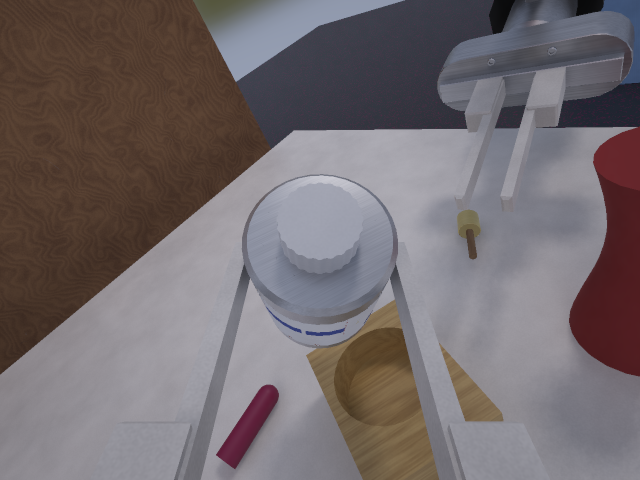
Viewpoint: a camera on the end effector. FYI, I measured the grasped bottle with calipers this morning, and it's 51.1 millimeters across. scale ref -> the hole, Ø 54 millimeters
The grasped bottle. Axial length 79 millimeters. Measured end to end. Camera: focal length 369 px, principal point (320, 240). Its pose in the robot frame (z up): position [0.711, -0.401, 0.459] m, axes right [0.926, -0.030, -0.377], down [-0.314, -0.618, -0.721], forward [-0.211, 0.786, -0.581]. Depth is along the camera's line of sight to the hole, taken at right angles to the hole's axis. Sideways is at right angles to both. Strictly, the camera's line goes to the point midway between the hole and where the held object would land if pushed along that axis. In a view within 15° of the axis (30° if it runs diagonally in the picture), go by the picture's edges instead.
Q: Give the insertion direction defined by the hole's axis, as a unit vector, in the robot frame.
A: [0.00, 0.00, -1.00]

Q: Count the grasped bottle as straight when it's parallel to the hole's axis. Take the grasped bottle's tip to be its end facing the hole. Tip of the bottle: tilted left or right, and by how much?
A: Left by 9°

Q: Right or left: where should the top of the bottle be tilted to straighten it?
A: left

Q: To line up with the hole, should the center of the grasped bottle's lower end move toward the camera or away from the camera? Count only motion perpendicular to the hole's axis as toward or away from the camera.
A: toward

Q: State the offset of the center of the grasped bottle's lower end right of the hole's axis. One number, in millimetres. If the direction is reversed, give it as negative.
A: -8.4

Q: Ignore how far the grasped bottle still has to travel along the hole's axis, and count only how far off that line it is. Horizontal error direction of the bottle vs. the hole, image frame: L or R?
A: L

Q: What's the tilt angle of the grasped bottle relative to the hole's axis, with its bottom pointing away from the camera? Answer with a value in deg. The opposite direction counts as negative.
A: +33

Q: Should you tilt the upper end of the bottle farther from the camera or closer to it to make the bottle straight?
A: farther

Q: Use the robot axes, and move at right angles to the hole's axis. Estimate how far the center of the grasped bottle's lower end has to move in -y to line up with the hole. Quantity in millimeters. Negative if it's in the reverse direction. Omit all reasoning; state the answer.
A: +18.7
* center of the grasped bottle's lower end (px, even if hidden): (319, 295)
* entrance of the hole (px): (383, 371)
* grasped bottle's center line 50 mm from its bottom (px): (319, 256)
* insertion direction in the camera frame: [0.38, 0.72, 0.58]
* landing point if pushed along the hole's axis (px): (351, 348)
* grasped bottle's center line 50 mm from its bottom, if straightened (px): (273, 217)
